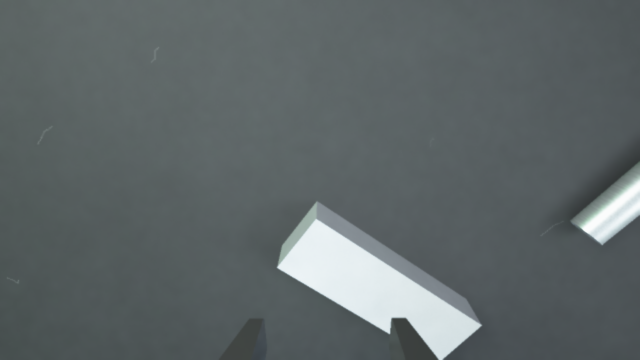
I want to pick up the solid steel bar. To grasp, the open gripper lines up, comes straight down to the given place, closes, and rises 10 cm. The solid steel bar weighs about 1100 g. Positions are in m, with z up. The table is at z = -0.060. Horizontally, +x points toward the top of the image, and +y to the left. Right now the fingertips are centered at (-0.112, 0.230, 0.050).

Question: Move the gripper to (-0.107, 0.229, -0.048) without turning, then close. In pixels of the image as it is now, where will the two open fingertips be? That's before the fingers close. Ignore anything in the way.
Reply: (293, 201) and (363, 200)

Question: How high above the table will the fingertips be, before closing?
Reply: 0.012 m

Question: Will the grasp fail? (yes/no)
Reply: yes

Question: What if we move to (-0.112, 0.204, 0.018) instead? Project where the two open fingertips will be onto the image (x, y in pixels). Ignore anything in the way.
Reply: (338, 275) and (437, 275)

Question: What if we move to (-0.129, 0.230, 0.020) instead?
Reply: (278, 308) and (374, 308)

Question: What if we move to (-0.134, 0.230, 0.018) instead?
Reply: (279, 313) and (373, 312)
